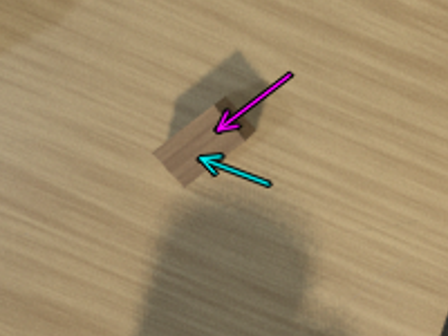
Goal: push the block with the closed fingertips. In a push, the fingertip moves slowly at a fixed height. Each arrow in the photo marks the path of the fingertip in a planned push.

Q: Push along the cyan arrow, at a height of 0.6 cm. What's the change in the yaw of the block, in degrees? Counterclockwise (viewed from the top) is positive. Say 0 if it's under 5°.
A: -37
